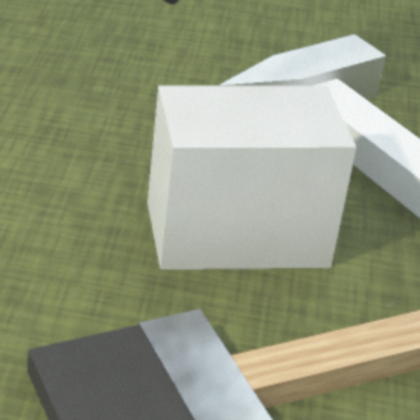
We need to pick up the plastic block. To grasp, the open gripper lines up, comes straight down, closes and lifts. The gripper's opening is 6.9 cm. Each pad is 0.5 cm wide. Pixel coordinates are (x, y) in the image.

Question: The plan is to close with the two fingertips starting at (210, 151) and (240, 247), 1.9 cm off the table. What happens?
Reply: It's held firmly, and lifts cleanly.
